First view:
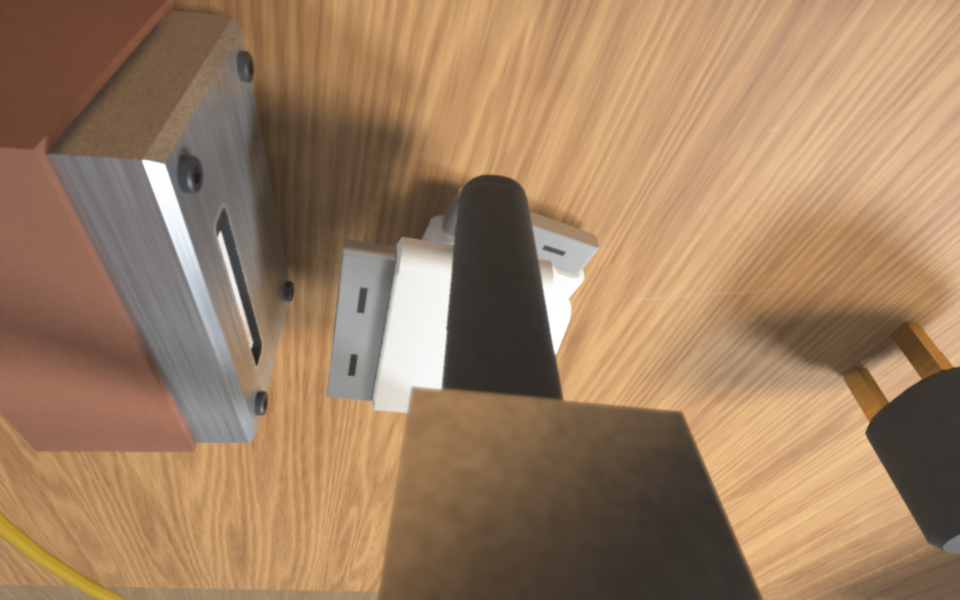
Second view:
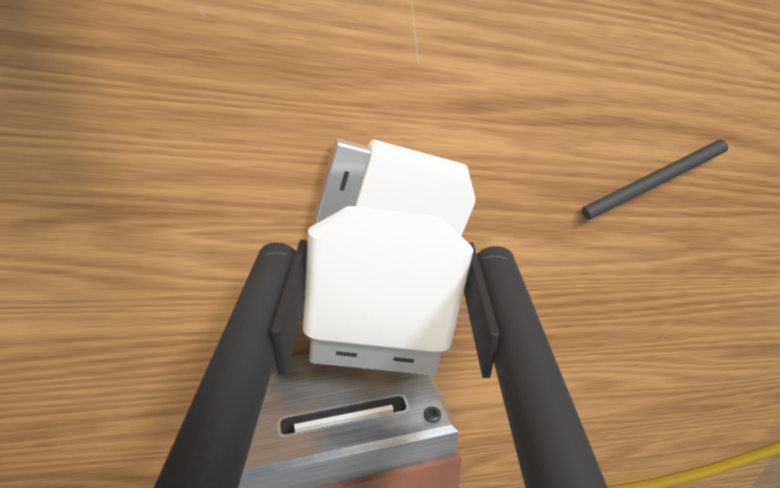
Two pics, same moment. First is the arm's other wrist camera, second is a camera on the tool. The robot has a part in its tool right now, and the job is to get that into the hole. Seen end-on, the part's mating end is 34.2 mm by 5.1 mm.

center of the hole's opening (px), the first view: (242, 295)
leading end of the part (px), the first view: (334, 323)
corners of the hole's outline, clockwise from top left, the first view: (224, 203), (262, 346), (256, 369), (214, 227)
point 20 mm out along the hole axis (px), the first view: (362, 300)
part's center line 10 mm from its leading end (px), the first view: (388, 329)
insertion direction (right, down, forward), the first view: [-0.99, -0.04, -0.12]
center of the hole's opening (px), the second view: (344, 414)
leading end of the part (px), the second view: (373, 363)
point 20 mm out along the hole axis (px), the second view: (340, 358)
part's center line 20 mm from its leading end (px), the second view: (382, 301)
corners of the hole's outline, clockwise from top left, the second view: (280, 419), (402, 395), (407, 410), (280, 435)
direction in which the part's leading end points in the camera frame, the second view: [-0.13, 0.89, 0.43]
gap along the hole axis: 14.5 mm
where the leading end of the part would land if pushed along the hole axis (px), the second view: (374, 402)
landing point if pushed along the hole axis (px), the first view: (254, 320)
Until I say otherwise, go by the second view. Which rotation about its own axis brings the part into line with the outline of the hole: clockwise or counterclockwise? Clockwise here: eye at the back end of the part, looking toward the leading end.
counterclockwise
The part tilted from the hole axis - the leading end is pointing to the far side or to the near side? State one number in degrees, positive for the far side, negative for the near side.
-1
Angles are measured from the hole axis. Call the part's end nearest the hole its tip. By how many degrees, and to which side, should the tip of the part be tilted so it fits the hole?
8° to the right
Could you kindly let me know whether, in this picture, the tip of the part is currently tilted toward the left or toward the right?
The tip is tilted toward the left.
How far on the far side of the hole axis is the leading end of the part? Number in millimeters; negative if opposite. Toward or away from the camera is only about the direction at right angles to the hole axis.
3.5
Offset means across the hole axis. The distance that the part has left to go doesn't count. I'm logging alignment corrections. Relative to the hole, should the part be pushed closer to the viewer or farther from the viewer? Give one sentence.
It should be pushed closer to the viewer.
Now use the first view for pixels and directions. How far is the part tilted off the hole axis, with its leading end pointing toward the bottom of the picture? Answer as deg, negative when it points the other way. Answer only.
-5
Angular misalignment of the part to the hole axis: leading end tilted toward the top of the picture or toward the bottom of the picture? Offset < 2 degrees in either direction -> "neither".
up
